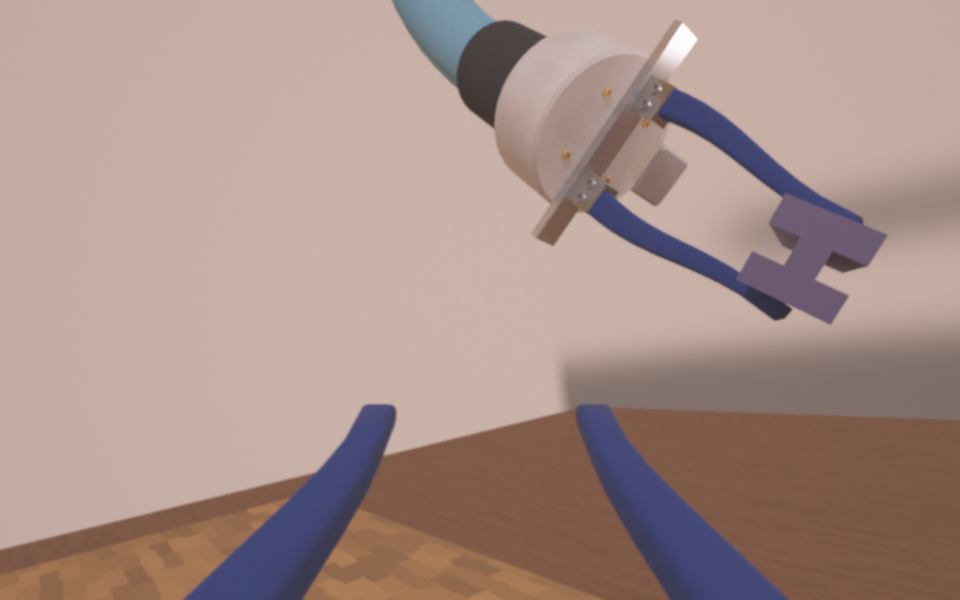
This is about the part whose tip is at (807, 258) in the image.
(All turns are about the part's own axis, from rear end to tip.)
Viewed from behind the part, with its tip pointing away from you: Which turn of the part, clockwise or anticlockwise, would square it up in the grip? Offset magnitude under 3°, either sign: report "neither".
anticlockwise
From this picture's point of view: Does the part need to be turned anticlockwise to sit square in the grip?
no
